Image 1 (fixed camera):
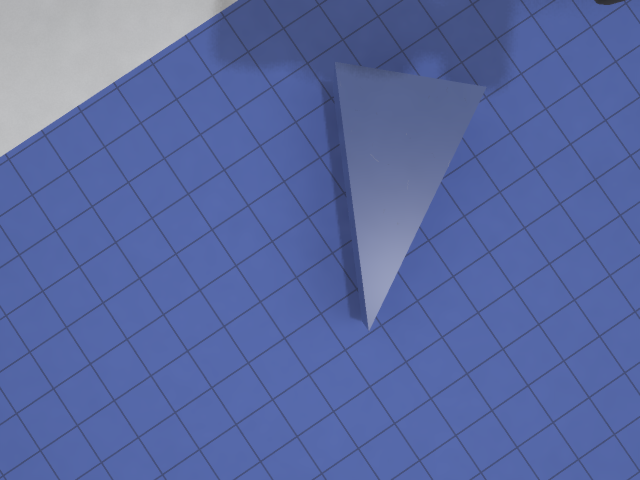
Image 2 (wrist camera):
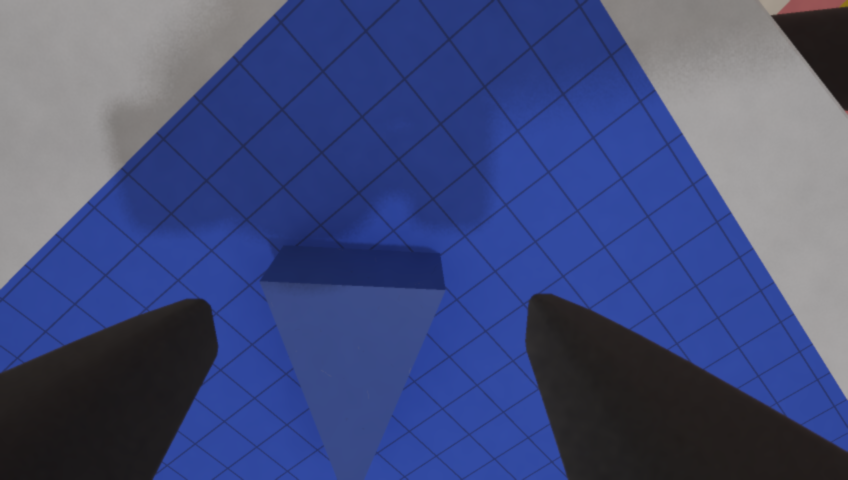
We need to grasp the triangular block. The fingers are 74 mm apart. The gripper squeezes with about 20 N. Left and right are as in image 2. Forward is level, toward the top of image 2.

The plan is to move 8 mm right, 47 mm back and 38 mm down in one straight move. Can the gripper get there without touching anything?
Yes

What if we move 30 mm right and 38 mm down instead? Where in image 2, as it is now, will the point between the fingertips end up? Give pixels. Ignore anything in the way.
(476, 259)

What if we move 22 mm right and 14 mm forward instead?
(465, 269)

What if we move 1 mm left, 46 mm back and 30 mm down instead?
(381, 396)

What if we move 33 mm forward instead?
(365, 189)
